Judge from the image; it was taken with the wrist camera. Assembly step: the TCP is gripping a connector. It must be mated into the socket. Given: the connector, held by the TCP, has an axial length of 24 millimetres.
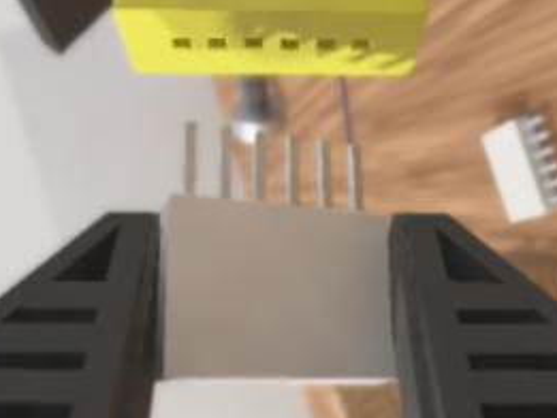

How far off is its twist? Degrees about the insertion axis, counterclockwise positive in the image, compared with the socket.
-20

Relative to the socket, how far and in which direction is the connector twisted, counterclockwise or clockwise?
It's twisted 20° clockwise.

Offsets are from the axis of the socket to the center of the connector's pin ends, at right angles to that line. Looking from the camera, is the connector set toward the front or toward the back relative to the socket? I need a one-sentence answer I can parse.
It is set toward the back.

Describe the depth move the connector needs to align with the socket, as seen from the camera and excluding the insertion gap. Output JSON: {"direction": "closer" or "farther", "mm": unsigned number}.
{"direction": "closer", "mm": 5}

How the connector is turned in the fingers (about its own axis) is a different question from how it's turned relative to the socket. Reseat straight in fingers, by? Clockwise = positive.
-20°

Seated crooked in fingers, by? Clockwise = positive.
+20°

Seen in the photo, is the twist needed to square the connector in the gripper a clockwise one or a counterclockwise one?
It's a counterclockwise twist.
